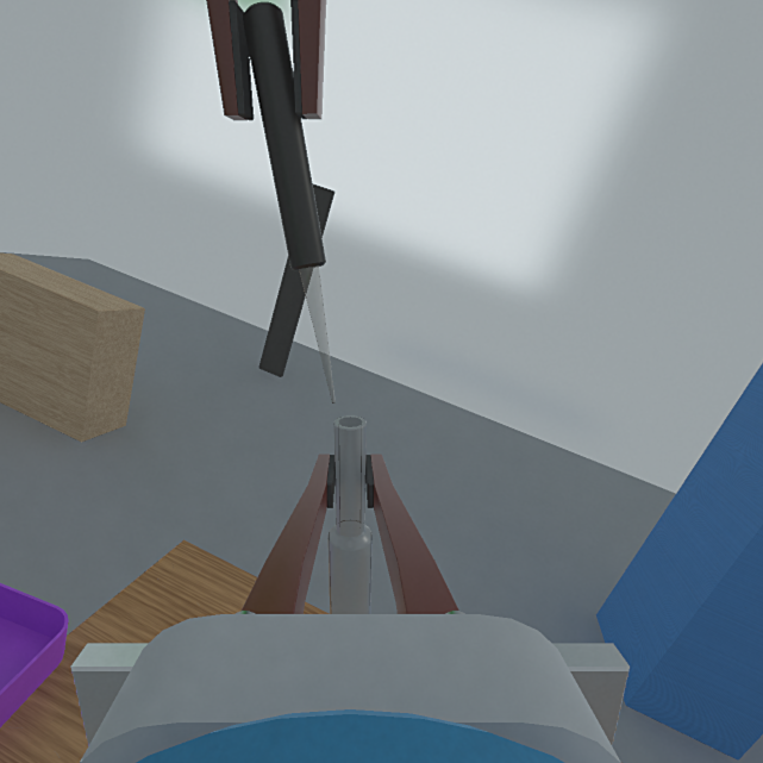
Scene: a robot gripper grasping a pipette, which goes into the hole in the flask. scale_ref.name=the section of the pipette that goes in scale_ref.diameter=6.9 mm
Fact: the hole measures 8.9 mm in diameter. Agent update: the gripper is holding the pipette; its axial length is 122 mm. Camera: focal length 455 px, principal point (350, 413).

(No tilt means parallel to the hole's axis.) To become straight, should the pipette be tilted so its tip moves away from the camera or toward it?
It should be tilted so its tip moves away from the camera.
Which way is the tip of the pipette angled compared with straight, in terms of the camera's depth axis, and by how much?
Toward the camera, 9°
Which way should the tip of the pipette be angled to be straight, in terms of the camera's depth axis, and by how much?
Away from the camera, 9°
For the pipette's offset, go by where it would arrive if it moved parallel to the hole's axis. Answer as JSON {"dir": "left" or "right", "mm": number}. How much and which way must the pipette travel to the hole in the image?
{"dir": "right", "mm": 6.1}
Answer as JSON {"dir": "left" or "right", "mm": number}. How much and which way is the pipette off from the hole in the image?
{"dir": "left", "mm": 6.1}
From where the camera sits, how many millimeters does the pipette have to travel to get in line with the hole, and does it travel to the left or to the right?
6.1 mm, to the right
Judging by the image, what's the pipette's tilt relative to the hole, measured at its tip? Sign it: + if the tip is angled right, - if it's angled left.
9°
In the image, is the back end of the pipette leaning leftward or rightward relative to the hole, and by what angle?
Leftward, 9°
